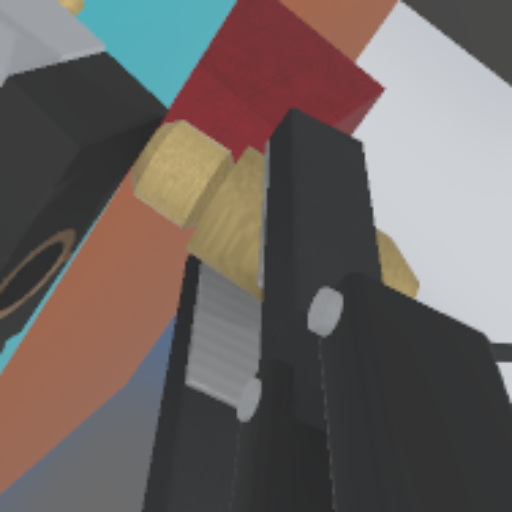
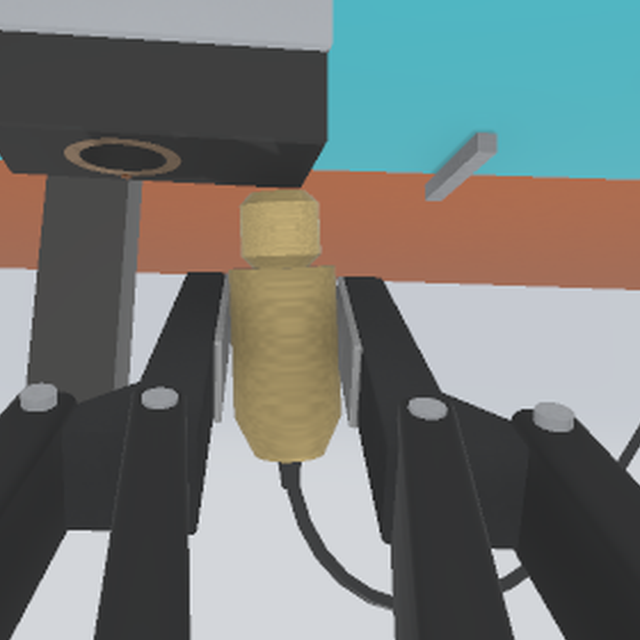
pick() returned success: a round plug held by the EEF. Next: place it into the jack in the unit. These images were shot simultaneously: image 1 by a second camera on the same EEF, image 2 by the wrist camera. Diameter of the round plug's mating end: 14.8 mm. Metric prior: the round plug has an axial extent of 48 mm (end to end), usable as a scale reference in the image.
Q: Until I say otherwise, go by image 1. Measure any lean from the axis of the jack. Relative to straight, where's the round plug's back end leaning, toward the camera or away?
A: It's leaning away from the camera.
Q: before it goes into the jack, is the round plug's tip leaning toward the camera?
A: yes
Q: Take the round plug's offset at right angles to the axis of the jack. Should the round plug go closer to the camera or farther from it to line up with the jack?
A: Farther
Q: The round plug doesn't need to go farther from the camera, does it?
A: Yes, it does.
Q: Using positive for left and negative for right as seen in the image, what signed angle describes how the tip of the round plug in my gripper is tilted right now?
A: 10.2°
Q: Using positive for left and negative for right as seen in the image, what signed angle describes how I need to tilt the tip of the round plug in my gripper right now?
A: -10.2°
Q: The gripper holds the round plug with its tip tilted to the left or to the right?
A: The tip is tilted to the left.
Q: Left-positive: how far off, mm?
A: -27.9 mm
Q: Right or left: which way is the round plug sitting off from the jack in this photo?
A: right
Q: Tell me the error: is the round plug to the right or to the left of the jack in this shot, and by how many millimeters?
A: To the right, 27.9 millimeters
